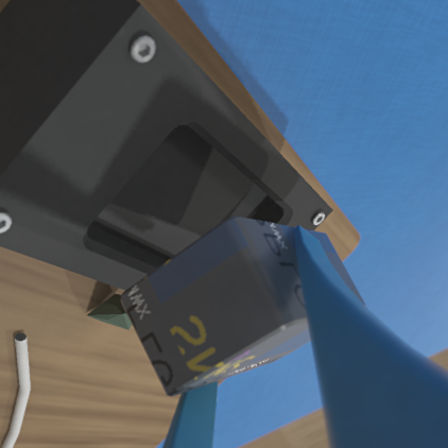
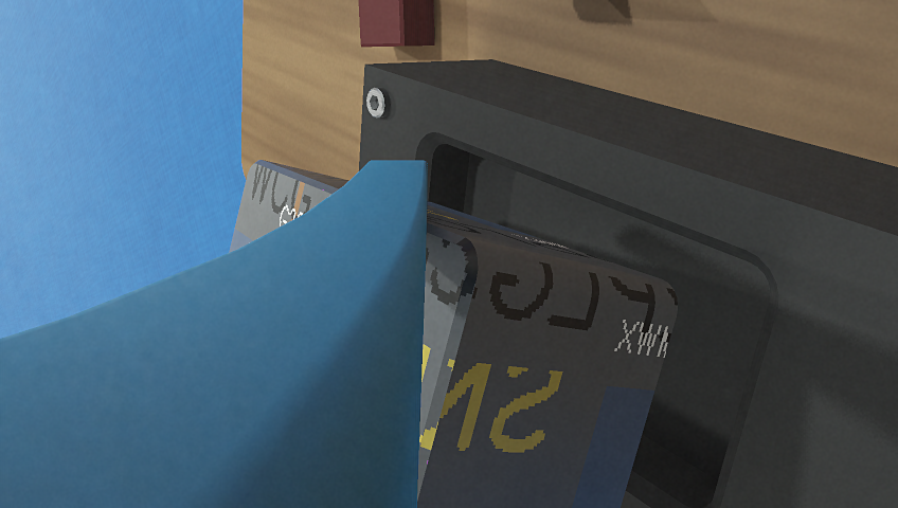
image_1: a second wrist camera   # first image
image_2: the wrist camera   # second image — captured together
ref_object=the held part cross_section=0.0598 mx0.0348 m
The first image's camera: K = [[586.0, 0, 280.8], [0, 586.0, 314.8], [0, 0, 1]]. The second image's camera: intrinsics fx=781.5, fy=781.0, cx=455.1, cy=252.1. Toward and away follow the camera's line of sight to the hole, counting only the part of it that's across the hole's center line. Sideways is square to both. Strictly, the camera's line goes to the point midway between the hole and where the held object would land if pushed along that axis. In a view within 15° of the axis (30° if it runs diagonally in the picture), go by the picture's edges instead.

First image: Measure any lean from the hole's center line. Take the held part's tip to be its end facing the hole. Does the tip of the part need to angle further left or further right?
Further left
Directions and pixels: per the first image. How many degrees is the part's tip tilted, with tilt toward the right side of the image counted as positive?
13.4°
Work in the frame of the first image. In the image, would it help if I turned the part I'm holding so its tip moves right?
No
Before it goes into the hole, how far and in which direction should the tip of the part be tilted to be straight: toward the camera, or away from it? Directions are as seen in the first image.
16.4° away from the camera
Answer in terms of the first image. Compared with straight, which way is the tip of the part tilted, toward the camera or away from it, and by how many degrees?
Toward the camera, 16.4°
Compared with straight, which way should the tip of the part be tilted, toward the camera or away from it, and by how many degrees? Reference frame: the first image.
Away from the camera, 16.4°
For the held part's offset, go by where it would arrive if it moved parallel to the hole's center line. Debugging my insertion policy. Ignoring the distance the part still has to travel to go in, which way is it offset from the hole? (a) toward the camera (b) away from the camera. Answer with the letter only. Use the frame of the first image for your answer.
a
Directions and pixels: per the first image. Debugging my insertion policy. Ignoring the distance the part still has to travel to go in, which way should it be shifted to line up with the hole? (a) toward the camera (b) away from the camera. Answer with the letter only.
b
